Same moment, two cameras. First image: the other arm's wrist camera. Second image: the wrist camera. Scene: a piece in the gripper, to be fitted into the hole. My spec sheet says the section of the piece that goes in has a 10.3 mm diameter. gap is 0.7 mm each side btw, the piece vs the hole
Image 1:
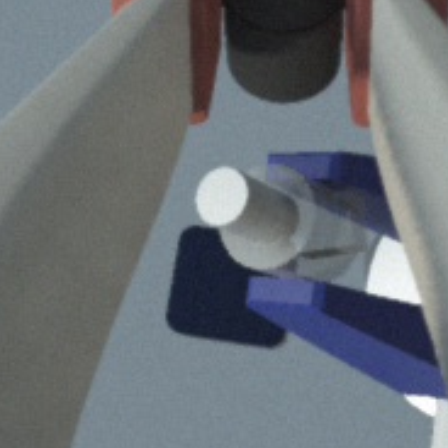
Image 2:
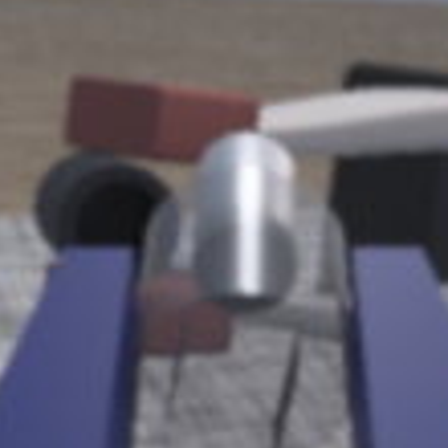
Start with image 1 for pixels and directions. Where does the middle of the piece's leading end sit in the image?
[221, 196]

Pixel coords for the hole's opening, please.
[284, 56]

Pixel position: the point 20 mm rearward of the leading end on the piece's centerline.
[278, 221]

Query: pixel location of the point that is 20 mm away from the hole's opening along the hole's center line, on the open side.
[284, 129]

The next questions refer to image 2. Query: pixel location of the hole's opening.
[120, 226]

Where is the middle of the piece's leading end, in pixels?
[246, 172]

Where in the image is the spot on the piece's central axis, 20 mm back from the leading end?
[244, 279]

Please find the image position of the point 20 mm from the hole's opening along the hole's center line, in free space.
[152, 248]

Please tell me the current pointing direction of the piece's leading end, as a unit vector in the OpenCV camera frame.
[0.01, -0.43, 0.90]

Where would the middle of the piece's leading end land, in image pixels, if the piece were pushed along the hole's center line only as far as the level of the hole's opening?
[181, 151]

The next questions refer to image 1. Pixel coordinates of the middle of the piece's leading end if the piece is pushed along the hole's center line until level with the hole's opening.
[208, 95]

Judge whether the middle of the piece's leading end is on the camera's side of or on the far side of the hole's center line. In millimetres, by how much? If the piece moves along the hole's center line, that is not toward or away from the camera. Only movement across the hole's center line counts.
5.8 mm to the camera's side

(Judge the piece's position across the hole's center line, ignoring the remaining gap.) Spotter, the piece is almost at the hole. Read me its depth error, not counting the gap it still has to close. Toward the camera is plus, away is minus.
+5.8 mm

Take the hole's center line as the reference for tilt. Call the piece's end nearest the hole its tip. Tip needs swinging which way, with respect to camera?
Away from the camera.

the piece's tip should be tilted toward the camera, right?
no

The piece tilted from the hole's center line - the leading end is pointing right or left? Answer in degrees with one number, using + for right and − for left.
-28

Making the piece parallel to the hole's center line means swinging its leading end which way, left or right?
right
